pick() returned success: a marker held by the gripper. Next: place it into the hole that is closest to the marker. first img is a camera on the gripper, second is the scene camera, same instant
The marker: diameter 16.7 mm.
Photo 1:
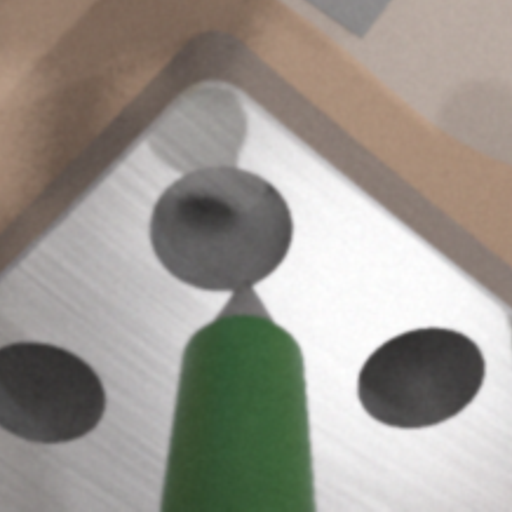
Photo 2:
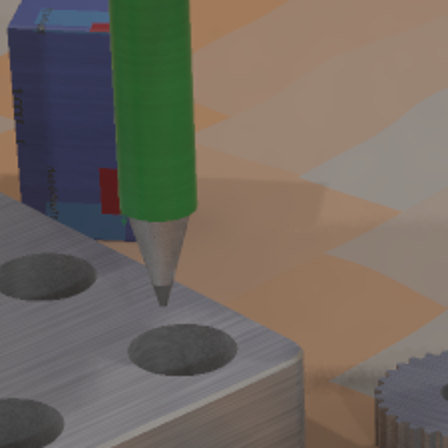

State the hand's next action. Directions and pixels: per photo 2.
Shift the marker 3.7 mm right and 3.2 mm away from the camera. Then guide it straight in.
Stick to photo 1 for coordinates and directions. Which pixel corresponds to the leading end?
[245, 283]
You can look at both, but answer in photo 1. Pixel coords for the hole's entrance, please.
[221, 231]
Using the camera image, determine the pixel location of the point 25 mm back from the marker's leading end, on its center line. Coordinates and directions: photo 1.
[242, 370]
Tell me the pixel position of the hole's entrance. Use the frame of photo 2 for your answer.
[182, 349]
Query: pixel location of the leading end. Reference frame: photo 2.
[163, 305]
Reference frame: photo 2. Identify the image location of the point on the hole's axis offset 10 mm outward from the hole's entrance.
[180, 309]
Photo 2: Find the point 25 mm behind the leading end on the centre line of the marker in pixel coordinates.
[158, 199]
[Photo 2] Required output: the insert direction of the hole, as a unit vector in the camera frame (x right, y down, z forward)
[-0.03, 0.83, 0.55]
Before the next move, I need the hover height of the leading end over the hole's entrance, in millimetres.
12.9
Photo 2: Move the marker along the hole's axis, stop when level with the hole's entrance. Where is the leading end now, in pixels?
[166, 357]
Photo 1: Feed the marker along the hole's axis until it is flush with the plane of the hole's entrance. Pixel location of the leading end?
[243, 247]
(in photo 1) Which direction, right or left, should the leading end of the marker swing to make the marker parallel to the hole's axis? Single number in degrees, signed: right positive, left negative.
-2
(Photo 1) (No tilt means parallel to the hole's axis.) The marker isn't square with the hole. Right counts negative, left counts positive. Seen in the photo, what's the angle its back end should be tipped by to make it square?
-2°
